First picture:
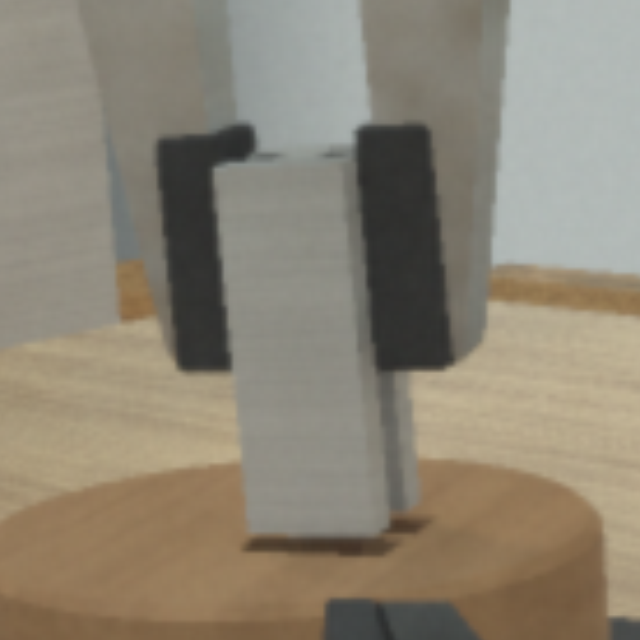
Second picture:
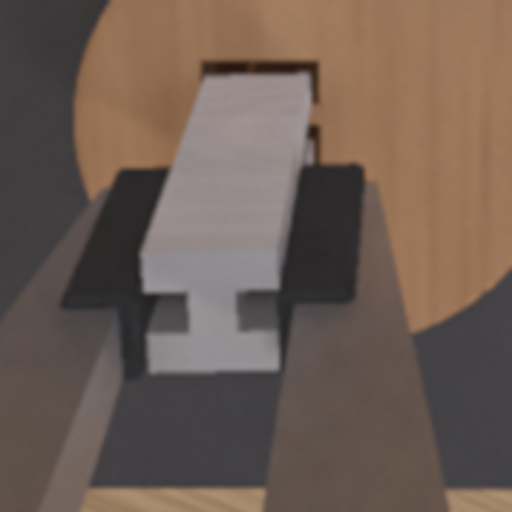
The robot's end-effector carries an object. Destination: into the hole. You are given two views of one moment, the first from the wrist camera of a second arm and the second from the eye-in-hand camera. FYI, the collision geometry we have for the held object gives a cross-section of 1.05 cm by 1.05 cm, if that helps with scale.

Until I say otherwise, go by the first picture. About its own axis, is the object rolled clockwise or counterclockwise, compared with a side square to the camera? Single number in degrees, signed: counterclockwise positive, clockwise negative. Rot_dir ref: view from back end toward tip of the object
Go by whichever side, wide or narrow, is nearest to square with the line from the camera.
-22
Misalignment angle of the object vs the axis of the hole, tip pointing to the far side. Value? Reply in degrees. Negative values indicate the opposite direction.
1
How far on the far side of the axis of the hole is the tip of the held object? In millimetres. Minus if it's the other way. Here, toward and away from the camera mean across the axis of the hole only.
0.1
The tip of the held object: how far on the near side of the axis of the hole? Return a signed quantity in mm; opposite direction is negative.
-0.1
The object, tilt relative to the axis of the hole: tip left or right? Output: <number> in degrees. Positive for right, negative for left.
1
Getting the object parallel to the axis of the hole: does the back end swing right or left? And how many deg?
1° right
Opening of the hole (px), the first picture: [336, 534]
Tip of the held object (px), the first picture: [335, 517]
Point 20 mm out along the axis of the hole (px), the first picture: [318, 286]
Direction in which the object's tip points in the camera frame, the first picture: [0.11, 0.98, 0.17]
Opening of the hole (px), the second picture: [261, 115]
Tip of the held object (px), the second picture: [259, 123]
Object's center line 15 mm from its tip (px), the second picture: [238, 208]
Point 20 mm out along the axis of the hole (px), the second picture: [228, 235]
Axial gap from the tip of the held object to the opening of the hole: 1.3 mm
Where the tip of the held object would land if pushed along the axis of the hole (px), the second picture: [261, 116]
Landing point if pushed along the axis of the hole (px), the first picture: [336, 533]
